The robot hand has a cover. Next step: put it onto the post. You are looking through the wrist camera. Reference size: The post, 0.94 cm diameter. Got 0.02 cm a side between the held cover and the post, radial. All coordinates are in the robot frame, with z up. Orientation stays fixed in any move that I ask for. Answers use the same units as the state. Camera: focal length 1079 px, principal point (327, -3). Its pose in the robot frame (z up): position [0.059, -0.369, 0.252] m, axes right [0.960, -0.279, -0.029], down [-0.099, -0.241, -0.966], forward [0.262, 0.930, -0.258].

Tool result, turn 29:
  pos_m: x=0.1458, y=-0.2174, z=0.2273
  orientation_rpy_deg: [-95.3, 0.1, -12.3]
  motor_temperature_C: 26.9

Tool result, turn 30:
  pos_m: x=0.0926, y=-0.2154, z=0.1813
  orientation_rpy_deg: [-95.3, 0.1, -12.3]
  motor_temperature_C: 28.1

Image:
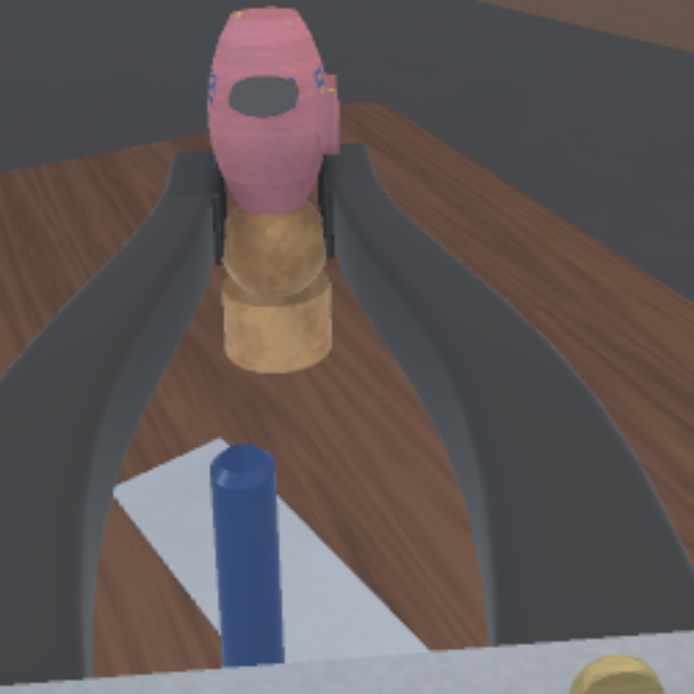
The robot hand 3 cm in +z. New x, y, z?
x=0.0926, y=-0.2154, z=0.2113

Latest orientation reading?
[-95.3, 0.1, -12.3]

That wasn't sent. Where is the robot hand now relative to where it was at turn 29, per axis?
x=-0.0532, y=0.0020, z=-0.0460

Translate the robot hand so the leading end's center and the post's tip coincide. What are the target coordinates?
x=0.0841, y=-0.2266, z=0.1719
